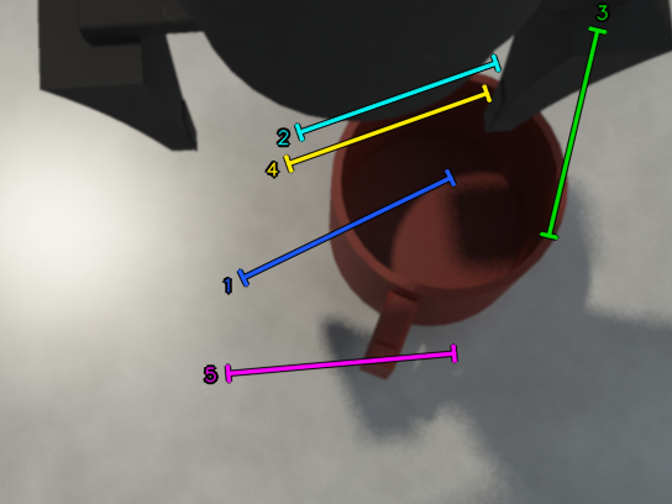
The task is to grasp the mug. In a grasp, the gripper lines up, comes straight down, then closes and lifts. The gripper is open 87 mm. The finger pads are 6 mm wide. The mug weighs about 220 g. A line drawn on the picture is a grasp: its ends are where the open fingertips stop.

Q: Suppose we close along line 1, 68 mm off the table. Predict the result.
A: It's held firmly, and lifts cleanly.
